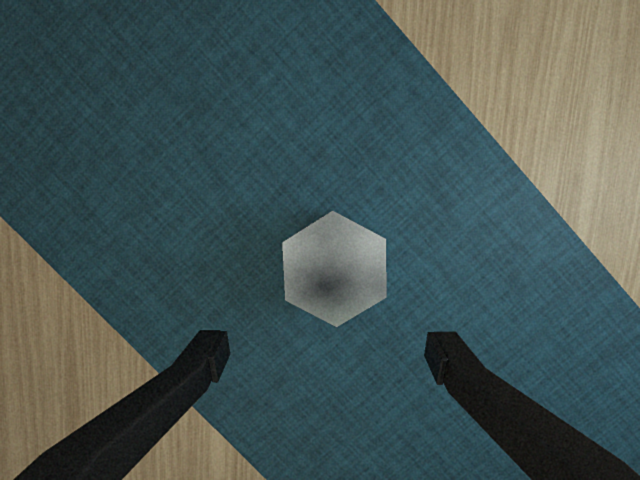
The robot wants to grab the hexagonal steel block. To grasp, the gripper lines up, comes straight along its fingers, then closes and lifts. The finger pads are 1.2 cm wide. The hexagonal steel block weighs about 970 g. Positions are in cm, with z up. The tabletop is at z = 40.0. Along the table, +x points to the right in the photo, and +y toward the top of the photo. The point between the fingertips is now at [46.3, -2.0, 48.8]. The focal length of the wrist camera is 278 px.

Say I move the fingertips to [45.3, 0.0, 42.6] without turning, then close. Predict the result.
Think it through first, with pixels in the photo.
Open fingertips: [246, 266] and [374, 266]
Their height above the table: 2.6 cm
Way in: a finger hits the hexagonal steel block at [386, 291].
Answer: A finger hits the hexagonal steel block on the way in.

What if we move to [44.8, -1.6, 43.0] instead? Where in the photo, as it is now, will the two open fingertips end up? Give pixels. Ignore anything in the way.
[237, 293] and [367, 293]

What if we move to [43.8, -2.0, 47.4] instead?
[185, 327] and [358, 328]

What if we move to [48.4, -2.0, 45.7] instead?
[288, 315] and [444, 316]

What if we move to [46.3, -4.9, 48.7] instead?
[232, 406] and [421, 408]
